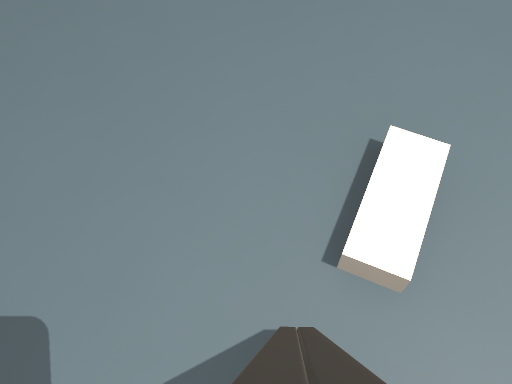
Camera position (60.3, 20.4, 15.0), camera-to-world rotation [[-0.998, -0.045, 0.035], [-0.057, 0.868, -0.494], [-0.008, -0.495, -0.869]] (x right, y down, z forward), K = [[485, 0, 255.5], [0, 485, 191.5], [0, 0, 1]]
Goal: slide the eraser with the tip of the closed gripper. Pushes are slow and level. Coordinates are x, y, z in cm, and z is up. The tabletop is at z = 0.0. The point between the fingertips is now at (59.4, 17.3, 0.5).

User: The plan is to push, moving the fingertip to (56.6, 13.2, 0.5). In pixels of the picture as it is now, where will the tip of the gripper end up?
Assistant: (383, 224)

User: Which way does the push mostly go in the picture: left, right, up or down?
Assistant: up

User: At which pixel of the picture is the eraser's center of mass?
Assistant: (395, 204)

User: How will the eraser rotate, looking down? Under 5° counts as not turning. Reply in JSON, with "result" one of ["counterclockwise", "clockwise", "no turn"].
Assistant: {"result": "no turn"}

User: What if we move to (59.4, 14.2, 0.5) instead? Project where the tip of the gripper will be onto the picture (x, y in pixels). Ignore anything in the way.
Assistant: (297, 250)

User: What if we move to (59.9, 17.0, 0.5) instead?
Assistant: (279, 337)

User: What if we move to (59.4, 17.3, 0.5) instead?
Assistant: (297, 349)
